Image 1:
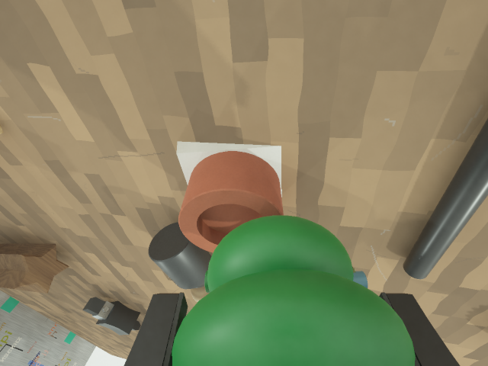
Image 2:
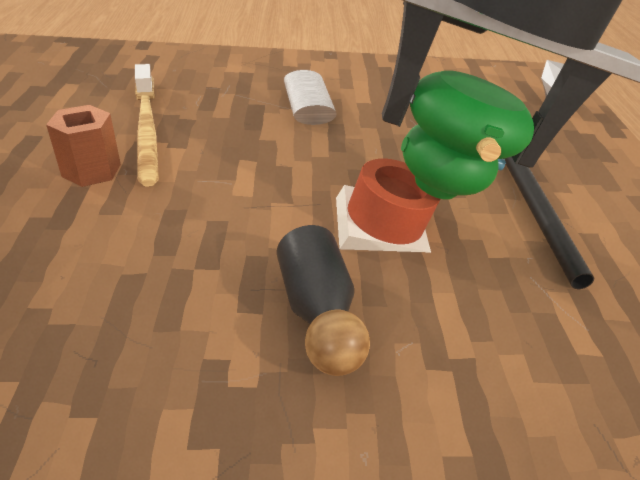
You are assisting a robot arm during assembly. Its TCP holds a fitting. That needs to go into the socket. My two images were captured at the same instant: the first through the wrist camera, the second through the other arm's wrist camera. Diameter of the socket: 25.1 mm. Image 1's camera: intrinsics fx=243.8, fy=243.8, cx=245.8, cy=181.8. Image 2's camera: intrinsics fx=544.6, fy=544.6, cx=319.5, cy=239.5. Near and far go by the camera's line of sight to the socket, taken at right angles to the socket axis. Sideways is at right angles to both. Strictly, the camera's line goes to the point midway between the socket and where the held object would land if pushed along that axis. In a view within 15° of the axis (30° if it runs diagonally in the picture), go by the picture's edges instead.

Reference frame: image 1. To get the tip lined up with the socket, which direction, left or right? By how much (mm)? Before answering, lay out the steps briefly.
Tip at (273, 235), socket at (231, 227)
Gap along the axis ≈ 2.4 mm
Pushed straight in, it lands at (273, 229)
Its miss has a component of 41.7 px right
Scale that way ≈ 2.77 px/mm
Offset = 41.7 / 2.77 = 15.1 mm
Answer: 15.1 mm left

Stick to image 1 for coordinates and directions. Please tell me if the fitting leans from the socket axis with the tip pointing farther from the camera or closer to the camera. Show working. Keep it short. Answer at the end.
Tip at (273, 235)
30 mm back along its center line: (284, 325)
If it were straight, that would be at (280, 330)
The difference has a component of 3.8 px closer to the camera
At about 1.38 px/mm, that's 3.8 / 1.38 = 2.8 mm
Its tail end leans asin(2.8 / 30) = 5° that way, so its tip points farther from the camera
Answer: Farther
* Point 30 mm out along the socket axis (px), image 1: (224, 317)
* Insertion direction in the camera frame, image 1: [0.02, -0.67, 0.74]
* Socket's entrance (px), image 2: (401, 182)
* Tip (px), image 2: (434, 187)
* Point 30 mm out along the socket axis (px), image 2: (427, 124)
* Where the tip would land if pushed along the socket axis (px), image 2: (432, 192)
